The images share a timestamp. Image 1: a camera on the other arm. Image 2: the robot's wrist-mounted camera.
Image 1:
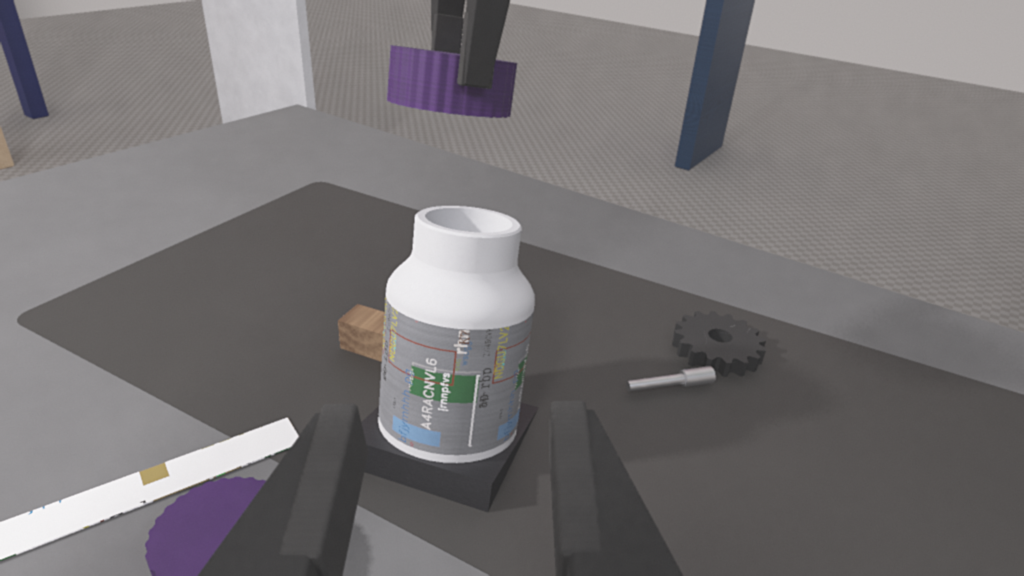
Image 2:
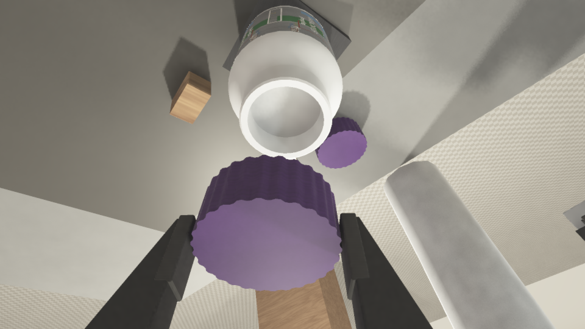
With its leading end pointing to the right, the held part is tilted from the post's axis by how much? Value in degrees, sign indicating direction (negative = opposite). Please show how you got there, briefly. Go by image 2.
Leading end at (270, 206)
20 mm back along its center line: (267, 248)
If it were straight, that would be at (268, 248)
The difference has a component of 1.3 px to the left
At about 2.86 px/mm, that's 1.3 / 2.86 = 0.5 mm
Its rear end leans asin(0.5 / 20) = 1° that way, so its leading end points to the right
Answer: 1
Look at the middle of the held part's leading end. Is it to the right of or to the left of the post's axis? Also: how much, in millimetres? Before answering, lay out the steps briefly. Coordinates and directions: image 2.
Leading end at (270, 206), post at (285, 122)
Gap along the axis ≈ 46.1 mm
Pushed straight on, it lands at (274, 142)
Its miss has a component of 11.4 px to the left
Scale that way ≈ 1.95 px/mm
Offset = 11.4 / 1.95 = 5.8 mm
Answer: Left, 5.8 mm
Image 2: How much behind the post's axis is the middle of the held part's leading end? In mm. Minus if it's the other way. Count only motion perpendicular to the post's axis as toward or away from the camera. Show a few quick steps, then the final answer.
Image 2: leading end at (270, 206), post at (285, 122)
Image 1: leading end at (449, 107), post at (469, 219)
Let g be the gap along the axis, d the offset away from image 2's camera, and s the offset to the right in image 2
s ≈ -5.8 mm
In image 2 it looks 33.6 mm out along the axis: 0.51 g + 0.86 d + 0.03 s = 33.6
In image 1 it looks 45.4 mm out along the axis: 0.97 g - 0.05 d - 0.26 s = 45.4
Solving: g = 45.9 mm, d = 12.1 mm
Answer: 12.1
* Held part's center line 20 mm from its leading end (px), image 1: (454, 57)
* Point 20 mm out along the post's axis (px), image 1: (473, 174)
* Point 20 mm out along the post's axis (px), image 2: (285, 145)
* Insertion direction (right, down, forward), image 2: [-0.02, -0.63, 0.78]
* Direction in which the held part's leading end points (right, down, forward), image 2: [0.00, -0.61, 0.79]
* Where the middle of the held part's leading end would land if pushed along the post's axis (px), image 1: (440, 214)
